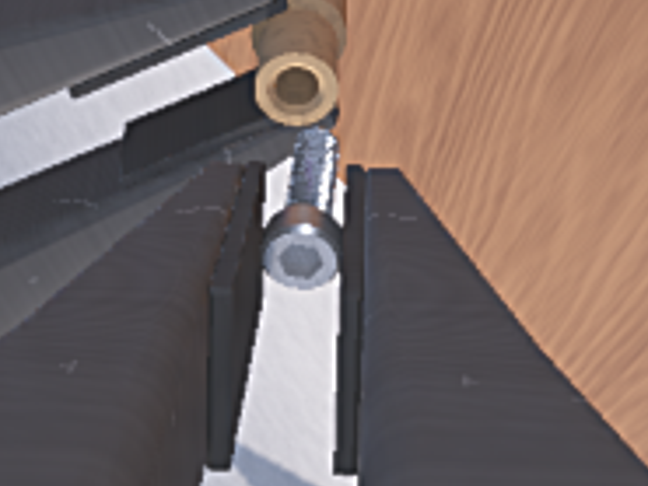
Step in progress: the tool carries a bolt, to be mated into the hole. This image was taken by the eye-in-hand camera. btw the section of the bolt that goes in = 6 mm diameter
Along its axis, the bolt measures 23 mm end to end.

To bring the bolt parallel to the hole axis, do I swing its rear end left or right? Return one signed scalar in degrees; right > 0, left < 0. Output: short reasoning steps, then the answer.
Tip at [317, 145]
20 mm back along its center line: [303, 244]
If it were straight, that would be at [316, 241]
The difference has a component of 13.1 px left
At about 8.76 px/mm, that's 13.1 / 8.76 = 1.5 mm
Its rear end leans asin(1.5 / 20) = 4° that way, so its tip points right
Answer: 4

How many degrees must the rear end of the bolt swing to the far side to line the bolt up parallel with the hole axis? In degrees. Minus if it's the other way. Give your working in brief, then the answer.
If it were straight, the bolt would be seen about 33° from end-on
It's seen about 34° from end-on
Its rear end leans 34 - 33 = 1° to the far side, so its tip points to the near side
Answer: -1

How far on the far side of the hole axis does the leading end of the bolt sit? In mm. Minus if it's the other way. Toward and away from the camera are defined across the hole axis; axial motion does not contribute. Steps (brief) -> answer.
Tip at [317, 145], hole at [296, 89]
Gap along the axis ≈ 16.8 mm
Pushed straight in, it lands at [318, 80]
Its miss has a component of 9.6 px to the near side
Scale that way ≈ 6.1 px/mm
Offset = 9.6 / 6.1 = 1.6 mm
Answer: -1.6
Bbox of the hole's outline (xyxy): [273, 69, 319, 109]
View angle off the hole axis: 30 deg
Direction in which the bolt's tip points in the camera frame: [0.07, -0.45, 0.89]
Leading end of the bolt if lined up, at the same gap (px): [293, 155]
